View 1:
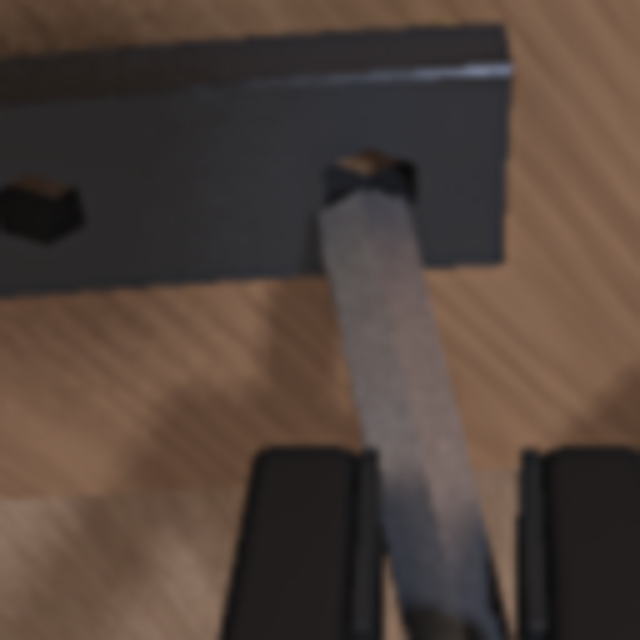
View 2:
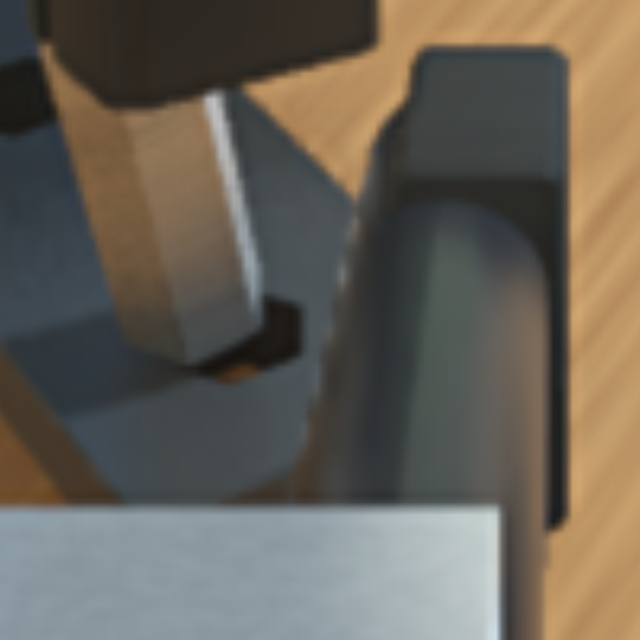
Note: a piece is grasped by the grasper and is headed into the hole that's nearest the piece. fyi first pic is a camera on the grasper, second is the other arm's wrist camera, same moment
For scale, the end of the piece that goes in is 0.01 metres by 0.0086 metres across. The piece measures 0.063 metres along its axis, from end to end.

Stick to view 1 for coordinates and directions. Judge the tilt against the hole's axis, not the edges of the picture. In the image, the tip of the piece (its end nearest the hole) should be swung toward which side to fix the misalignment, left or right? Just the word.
right
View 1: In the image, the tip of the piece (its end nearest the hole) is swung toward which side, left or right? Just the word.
left
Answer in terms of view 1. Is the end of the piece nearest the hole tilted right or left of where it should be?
left
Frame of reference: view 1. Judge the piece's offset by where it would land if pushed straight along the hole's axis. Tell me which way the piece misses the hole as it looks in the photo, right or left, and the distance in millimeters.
Left, 1.1 millimeters
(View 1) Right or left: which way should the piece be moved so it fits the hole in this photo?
right
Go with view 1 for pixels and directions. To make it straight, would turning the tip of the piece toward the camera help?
No
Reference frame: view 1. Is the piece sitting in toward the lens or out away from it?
out
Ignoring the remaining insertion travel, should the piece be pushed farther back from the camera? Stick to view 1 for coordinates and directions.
No.
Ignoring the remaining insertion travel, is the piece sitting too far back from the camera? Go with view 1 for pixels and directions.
Yes.
